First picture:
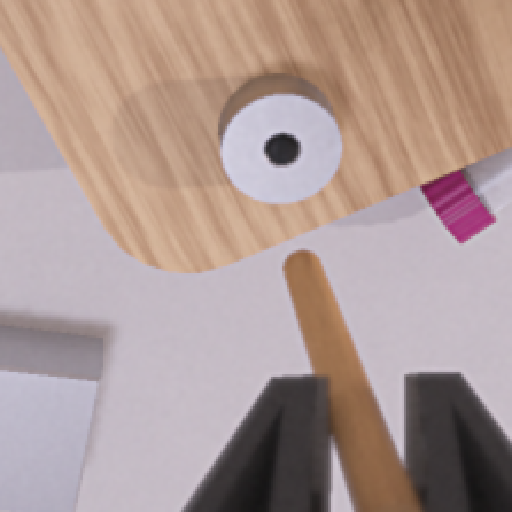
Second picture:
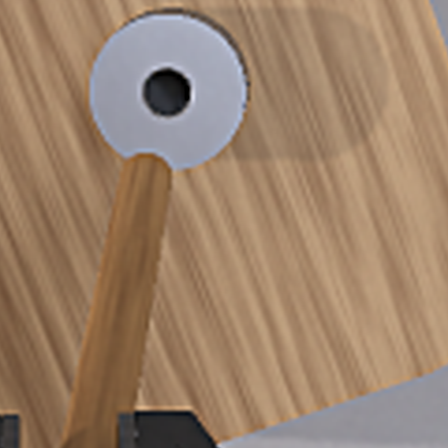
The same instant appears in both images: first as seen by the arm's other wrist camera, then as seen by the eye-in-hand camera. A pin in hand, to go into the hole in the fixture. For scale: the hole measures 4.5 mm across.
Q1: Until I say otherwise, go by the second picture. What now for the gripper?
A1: Swing the pin's back end 15° up in the image, pivoting on its tip. Move the pin 1.0 mm left and 2.1 mm up in the image. Then guide it straight in.
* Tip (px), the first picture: [302, 268]
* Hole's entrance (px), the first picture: [282, 150]
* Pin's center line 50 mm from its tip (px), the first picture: [367, 454]
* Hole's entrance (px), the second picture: [167, 93]
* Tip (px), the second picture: [146, 176]
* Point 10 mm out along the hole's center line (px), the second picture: [158, 107]
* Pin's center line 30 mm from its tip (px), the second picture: [108, 374]
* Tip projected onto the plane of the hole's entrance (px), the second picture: [177, 115]
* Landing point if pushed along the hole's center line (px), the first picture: [273, 135]
